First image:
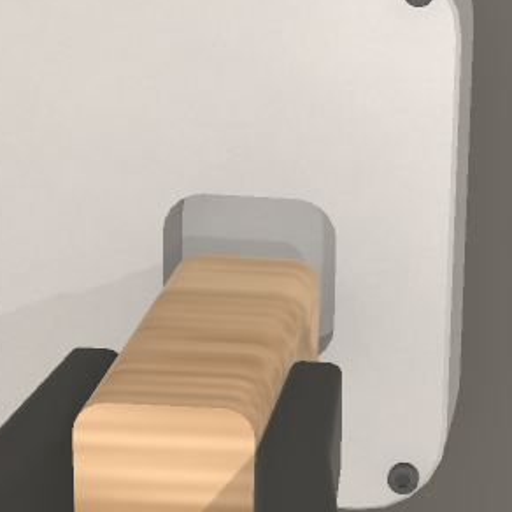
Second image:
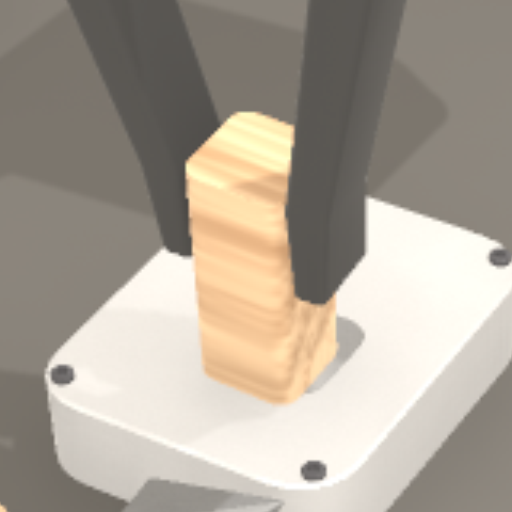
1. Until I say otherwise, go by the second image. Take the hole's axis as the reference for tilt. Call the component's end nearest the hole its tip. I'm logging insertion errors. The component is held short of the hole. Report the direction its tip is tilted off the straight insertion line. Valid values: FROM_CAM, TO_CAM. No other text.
FROM_CAM

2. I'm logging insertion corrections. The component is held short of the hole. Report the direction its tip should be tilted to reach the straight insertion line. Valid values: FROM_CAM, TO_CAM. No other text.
TO_CAM

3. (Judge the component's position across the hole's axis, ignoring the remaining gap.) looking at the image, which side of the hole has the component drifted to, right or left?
left

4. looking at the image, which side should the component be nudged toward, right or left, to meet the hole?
right

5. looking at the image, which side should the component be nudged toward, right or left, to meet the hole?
right

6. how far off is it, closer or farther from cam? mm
closer, 5 mm

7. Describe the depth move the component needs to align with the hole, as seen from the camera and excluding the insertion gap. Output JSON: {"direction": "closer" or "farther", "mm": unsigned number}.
{"direction": "farther", "mm": 5}
